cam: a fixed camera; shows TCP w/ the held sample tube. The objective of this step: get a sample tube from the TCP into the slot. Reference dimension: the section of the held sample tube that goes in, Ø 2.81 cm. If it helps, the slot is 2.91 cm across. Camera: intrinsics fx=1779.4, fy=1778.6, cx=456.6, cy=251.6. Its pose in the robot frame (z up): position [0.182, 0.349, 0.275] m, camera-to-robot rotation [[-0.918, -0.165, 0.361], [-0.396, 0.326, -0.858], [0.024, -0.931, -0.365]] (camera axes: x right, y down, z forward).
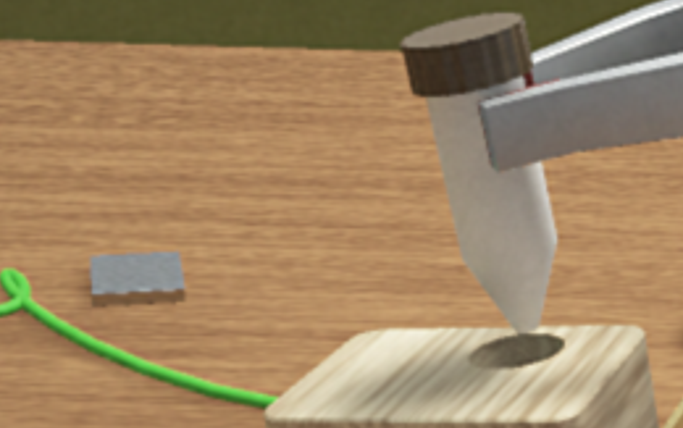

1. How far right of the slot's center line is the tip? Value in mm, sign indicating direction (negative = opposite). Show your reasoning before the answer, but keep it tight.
Tip at (527, 328), slot at (516, 350)
Gap along the axis ≈ 6.9 mm
Pushed straight in, it lands at (530, 350)
Its miss has a component of 14.1 px right
Scale that way ≈ 3.39 px/mm
Offset = 14.1 / 3.39 = 4.2 mm
So: 4.2

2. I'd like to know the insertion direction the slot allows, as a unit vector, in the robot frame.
[-0.21, 0.00, -0.98]

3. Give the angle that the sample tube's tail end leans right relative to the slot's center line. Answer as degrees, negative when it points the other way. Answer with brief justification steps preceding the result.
Tip at (527, 328)
50 mm back along its center line: (491, 167)
If it were straight, that would be at (499, 165)
The difference has a component of 7.6 px left
At about 3.51 px/mm, that's 7.6 / 3.51 = 2.2 mm
Its tail end leans asin(2.2 / 50) = 3° that way, so its tip points right
So: -3

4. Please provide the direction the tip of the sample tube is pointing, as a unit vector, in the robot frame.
[-0.24, -0.03, -0.97]

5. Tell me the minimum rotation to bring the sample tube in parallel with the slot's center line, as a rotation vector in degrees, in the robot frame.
[2, -2, 0]
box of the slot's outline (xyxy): [468, 332, 565, 369]
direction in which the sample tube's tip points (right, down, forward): [0.21, 0.93, 0.30]
